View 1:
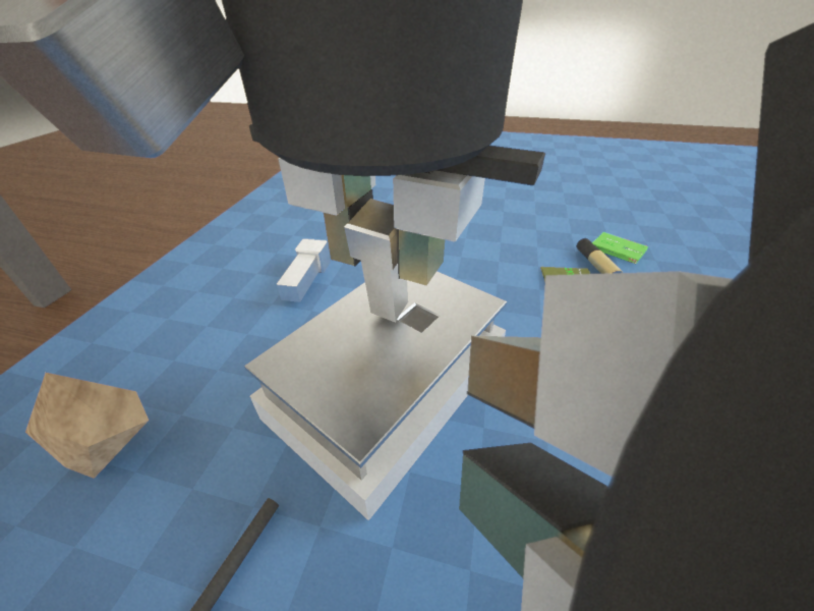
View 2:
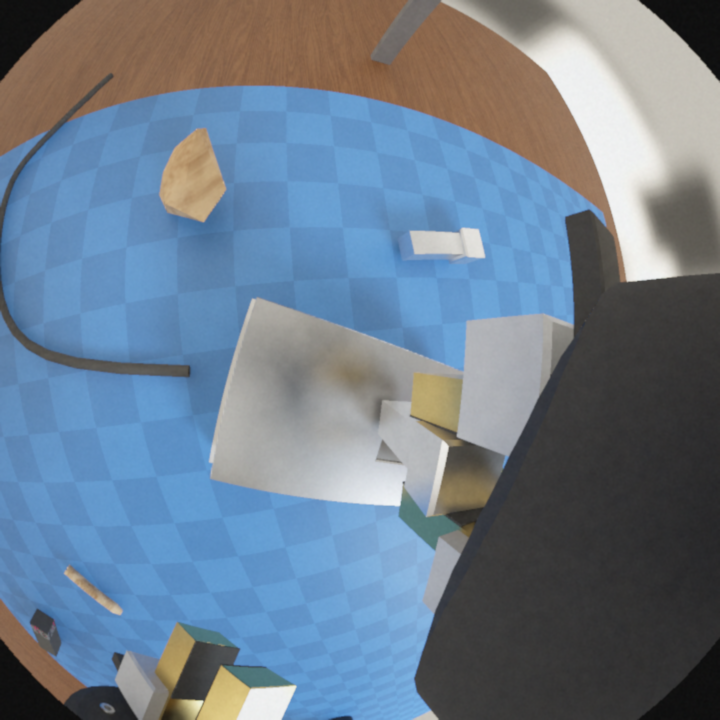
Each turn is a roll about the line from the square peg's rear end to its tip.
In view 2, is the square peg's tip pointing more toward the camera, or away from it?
Away
